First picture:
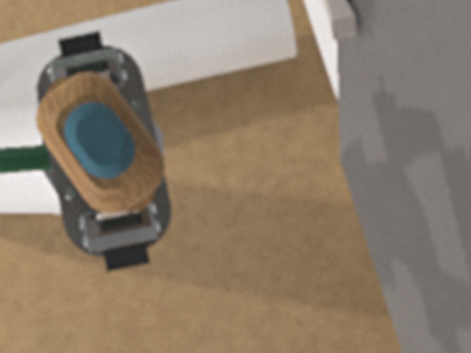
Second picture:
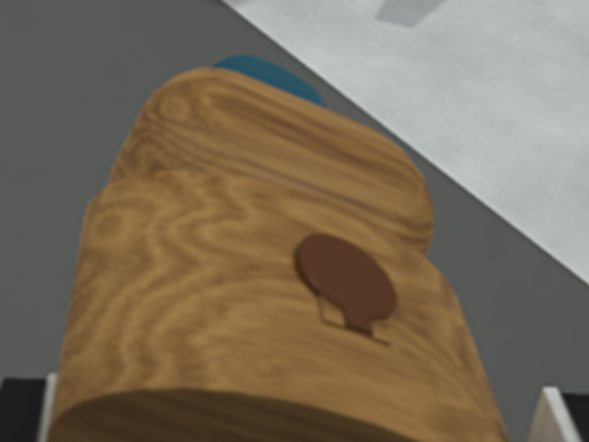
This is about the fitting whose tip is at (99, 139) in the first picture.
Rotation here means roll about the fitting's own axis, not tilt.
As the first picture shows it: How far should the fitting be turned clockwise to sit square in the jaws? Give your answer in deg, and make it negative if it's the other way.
24

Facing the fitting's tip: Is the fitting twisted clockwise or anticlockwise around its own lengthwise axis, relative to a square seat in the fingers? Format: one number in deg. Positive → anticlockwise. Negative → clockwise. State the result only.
24

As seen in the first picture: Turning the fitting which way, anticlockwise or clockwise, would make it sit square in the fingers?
Clockwise

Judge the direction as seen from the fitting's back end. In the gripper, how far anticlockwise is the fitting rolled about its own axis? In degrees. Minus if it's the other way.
-24

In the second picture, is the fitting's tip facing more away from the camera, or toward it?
Away
